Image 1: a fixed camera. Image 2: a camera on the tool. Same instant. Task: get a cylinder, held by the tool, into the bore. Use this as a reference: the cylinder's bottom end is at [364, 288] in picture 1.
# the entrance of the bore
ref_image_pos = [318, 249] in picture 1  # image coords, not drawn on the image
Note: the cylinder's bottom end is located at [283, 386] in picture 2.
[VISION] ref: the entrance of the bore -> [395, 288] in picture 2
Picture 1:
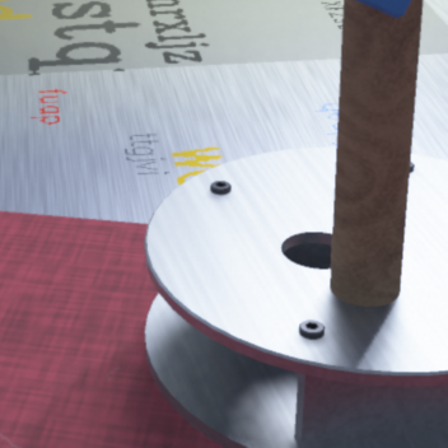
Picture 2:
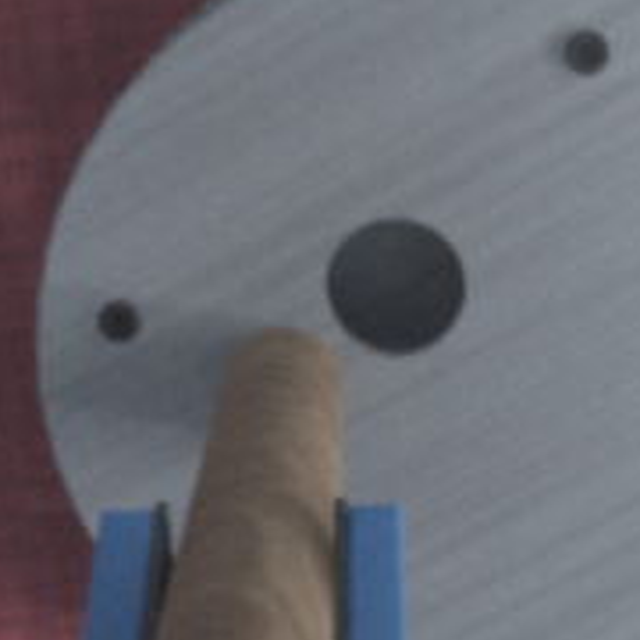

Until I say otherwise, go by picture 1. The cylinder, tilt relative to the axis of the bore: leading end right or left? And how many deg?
1 degree right
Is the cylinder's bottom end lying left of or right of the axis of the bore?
right
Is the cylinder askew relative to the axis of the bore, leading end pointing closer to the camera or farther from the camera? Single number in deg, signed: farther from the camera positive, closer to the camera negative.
0
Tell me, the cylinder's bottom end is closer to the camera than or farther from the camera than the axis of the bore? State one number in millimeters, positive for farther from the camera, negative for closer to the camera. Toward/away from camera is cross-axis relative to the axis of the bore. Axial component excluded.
-11
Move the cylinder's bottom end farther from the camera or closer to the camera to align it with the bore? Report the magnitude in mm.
11 mm farther
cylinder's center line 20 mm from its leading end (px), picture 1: [371, 179]
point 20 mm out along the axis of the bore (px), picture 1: [325, 146]
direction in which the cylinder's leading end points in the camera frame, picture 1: [0.06, 0.90, 0.42]
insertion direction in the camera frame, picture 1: [0.04, 0.90, 0.43]
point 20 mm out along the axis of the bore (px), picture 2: [397, 343]
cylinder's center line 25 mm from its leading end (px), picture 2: [271, 463]
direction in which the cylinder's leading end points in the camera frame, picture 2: [-0.02, -0.30, 0.95]
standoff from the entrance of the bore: 0 mm
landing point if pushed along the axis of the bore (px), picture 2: [283, 385]
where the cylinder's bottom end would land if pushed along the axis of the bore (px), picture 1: [364, 289]
